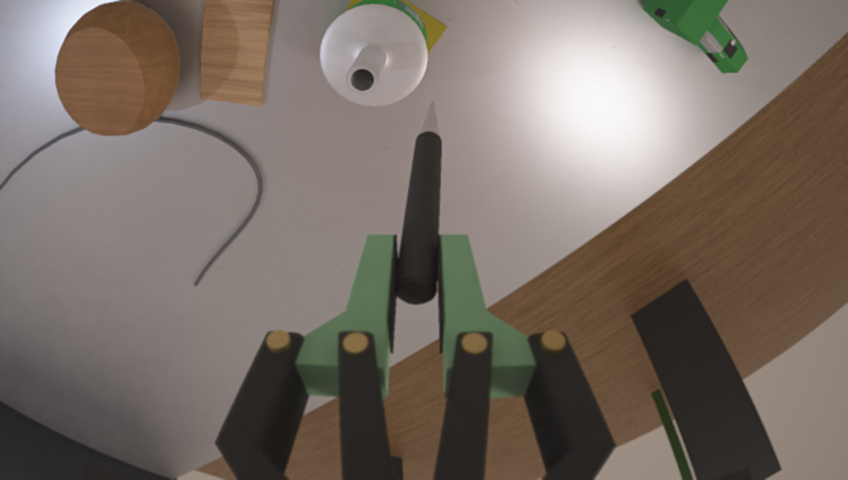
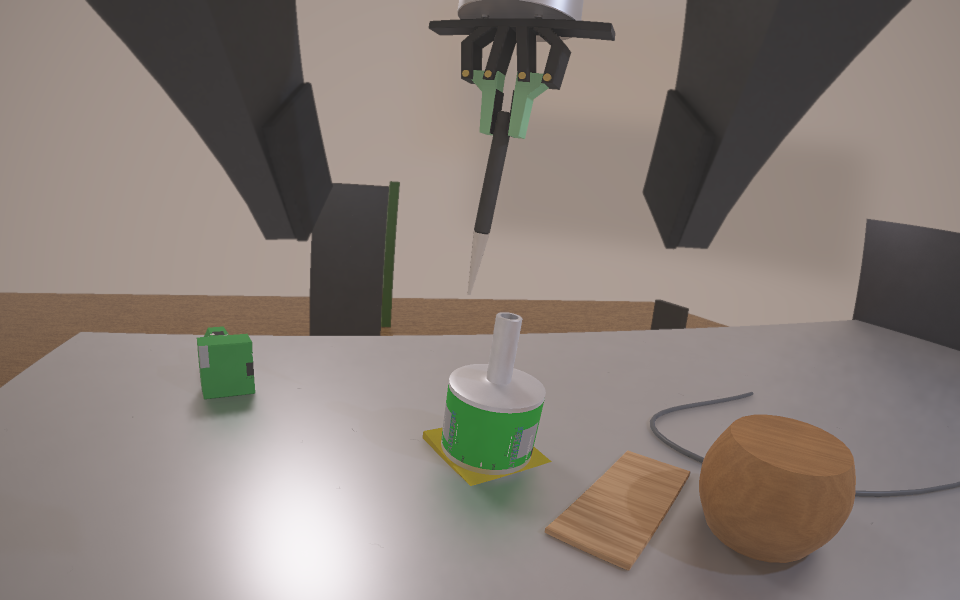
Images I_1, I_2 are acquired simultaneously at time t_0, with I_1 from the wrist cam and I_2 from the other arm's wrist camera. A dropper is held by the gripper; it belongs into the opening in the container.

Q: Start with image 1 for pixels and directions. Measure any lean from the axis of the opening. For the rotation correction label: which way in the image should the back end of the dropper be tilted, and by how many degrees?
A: Right, 2.6°
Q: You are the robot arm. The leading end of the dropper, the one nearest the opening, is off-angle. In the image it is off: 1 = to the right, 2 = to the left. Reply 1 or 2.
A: 1
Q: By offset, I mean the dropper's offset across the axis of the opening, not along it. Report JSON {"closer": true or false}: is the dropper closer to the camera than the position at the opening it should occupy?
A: {"closer": false}
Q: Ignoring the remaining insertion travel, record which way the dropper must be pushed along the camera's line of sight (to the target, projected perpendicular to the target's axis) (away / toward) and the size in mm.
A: Toward, 4.4 mm
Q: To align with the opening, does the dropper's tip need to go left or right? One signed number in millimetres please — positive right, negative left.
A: -33.8
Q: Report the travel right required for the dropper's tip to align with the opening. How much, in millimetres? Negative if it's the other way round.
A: -33.8
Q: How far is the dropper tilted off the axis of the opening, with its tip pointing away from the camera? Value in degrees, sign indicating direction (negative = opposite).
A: -2.1
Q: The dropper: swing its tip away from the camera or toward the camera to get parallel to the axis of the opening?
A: away
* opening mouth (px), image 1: (362, 79)
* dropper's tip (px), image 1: (432, 103)
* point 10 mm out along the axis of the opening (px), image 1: (359, 86)
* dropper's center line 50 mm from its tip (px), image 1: (427, 154)
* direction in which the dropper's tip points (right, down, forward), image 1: [0.05, -0.65, 0.76]
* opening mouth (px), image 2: (509, 316)
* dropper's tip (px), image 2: (468, 294)
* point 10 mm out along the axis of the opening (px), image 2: (512, 300)
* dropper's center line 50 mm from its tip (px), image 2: (484, 217)
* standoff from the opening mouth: 3.5 mm
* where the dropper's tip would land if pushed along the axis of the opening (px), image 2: (468, 300)
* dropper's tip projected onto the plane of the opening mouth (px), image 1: (432, 100)
